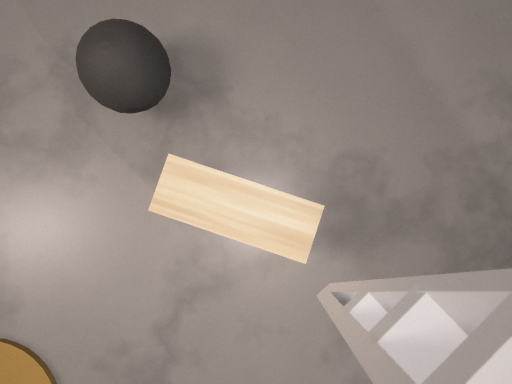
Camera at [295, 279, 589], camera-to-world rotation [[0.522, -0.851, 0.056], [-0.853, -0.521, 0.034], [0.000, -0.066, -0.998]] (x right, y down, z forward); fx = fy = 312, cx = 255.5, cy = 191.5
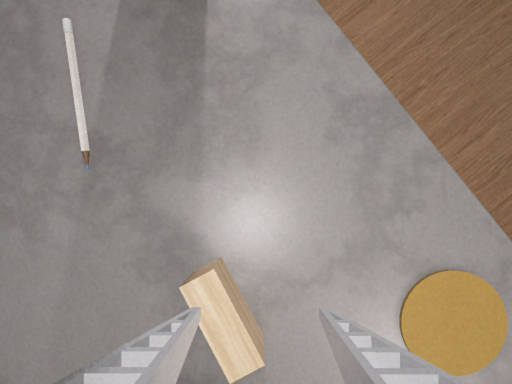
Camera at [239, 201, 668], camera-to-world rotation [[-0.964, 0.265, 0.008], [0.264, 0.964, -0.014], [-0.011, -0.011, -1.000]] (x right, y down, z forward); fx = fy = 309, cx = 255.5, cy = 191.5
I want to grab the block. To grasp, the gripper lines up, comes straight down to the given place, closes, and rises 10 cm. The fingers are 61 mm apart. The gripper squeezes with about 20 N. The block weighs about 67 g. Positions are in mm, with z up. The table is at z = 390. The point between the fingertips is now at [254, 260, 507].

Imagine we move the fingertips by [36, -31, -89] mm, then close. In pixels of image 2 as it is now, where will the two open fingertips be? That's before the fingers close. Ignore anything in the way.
[169, 245] and [244, 244]

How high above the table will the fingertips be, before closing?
28 mm

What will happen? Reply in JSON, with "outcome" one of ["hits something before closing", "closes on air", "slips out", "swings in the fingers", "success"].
{"outcome": "closes on air"}

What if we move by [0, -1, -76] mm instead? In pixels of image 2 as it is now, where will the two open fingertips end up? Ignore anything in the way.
[219, 273] and [299, 273]
